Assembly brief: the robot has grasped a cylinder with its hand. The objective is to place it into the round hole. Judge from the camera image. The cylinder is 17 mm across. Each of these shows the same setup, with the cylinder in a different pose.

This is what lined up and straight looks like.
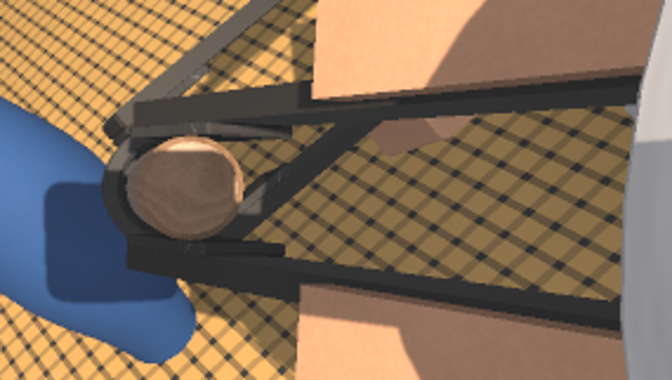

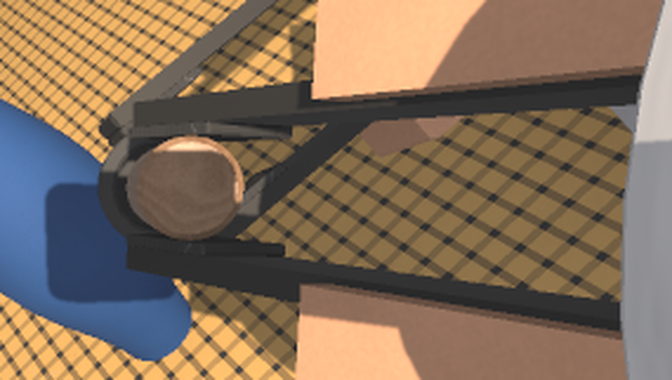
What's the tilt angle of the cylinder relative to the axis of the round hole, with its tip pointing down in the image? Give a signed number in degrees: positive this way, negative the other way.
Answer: 0
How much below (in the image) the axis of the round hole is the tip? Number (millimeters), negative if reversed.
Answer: 0
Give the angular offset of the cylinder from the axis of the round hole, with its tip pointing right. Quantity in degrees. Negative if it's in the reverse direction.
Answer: 0

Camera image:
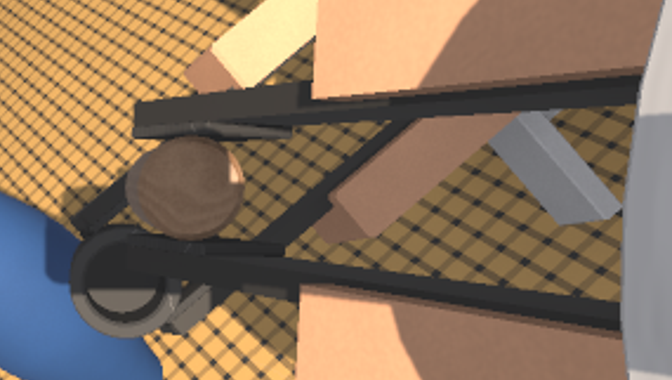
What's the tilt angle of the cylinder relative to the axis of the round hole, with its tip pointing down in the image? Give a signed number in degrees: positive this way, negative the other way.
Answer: 0
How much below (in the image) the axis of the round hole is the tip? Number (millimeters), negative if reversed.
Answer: -23
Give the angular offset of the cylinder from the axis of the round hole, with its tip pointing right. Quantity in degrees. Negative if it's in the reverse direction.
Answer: 0

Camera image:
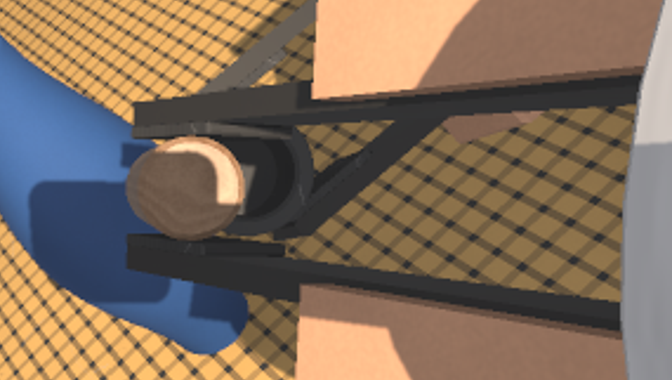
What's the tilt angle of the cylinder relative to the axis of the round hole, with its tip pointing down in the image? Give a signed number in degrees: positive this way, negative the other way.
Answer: 0
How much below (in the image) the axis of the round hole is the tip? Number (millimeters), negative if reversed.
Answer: +3
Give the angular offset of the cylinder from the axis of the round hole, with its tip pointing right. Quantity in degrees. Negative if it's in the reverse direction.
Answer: 0

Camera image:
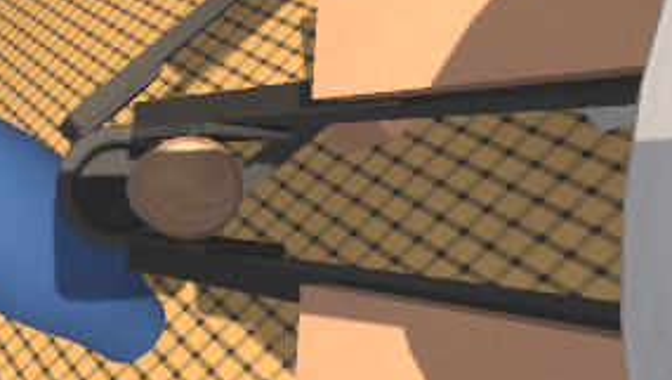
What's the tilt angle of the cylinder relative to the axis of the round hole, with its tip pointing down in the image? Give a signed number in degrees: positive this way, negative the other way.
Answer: 0
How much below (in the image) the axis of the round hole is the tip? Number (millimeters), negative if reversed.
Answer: 0
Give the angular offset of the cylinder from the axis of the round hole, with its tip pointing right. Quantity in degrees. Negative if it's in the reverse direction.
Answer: 0

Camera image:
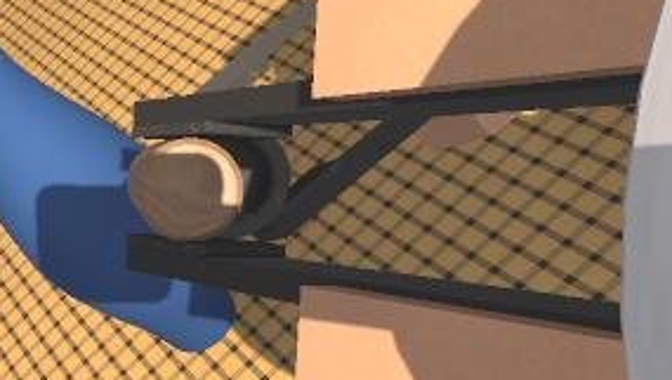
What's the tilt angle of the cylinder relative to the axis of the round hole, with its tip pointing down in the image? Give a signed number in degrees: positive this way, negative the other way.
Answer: -2
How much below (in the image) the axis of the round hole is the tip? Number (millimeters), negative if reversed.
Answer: +1
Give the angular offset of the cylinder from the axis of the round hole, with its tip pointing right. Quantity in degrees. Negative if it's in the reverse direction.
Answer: 0

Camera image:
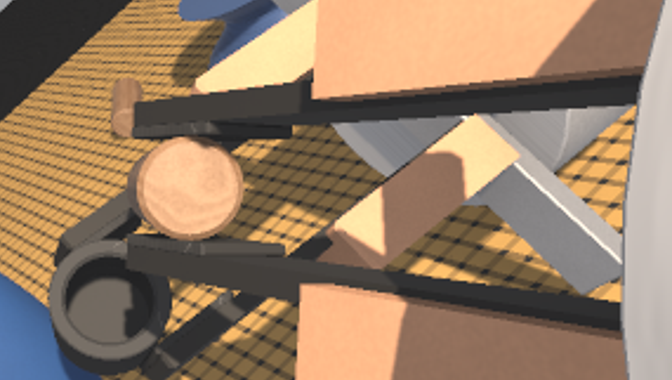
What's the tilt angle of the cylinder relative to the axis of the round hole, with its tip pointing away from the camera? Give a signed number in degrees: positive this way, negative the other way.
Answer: +19
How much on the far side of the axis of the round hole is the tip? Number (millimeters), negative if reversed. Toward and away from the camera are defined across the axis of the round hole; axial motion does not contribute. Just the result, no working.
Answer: +23
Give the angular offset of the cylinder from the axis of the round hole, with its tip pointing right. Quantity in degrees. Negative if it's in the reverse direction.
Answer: -4
